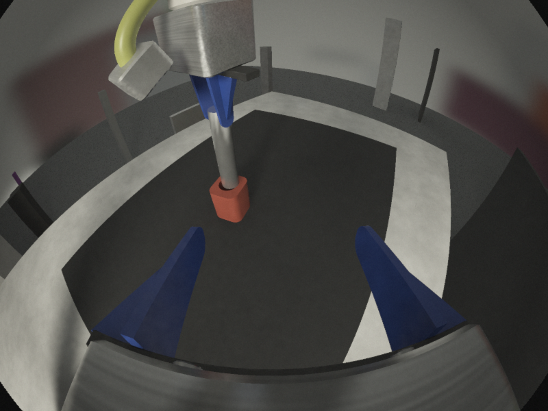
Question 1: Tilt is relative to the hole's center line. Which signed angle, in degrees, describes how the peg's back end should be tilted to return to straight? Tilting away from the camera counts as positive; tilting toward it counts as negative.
+2.6°
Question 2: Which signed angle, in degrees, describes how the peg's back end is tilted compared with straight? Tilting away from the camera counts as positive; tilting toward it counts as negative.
-2.6°
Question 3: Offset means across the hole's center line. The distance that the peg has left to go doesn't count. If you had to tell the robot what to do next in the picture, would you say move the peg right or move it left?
I'd say move it left.
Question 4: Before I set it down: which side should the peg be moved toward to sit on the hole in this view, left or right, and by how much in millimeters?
Left, 3.5 millimeters
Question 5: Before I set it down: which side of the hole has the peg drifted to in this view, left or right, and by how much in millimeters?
Right, 3.5 millimeters
